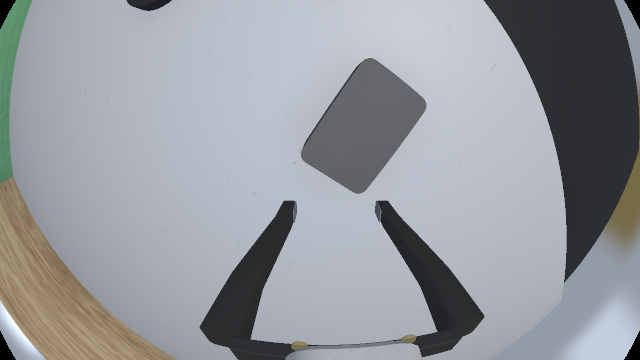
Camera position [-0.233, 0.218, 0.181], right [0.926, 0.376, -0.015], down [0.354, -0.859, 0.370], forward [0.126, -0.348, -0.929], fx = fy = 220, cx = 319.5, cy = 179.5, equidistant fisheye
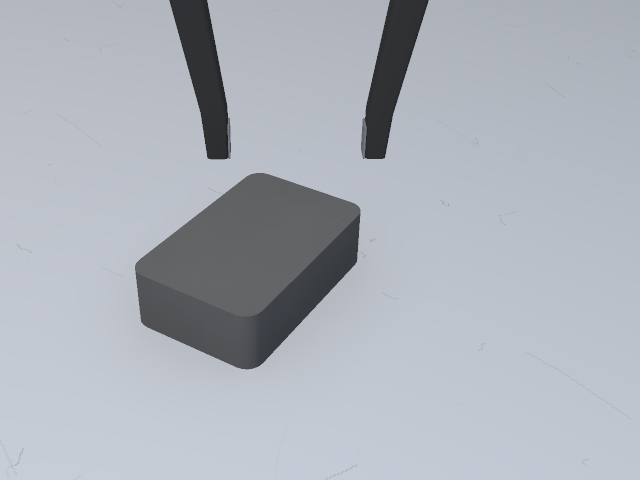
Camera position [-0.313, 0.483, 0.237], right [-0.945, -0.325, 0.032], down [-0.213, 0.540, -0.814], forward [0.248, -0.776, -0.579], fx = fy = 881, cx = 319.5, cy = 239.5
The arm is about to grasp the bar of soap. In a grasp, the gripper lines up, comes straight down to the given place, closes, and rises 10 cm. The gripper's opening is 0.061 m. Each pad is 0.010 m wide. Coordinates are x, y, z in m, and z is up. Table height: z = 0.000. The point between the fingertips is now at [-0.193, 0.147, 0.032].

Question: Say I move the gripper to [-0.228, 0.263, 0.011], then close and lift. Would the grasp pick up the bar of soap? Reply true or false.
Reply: false

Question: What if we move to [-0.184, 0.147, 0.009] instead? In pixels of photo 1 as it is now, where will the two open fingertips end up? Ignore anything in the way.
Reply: [309, 197] and [378, 197]

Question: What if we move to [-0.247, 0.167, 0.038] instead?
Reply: [235, 160] and [321, 159]
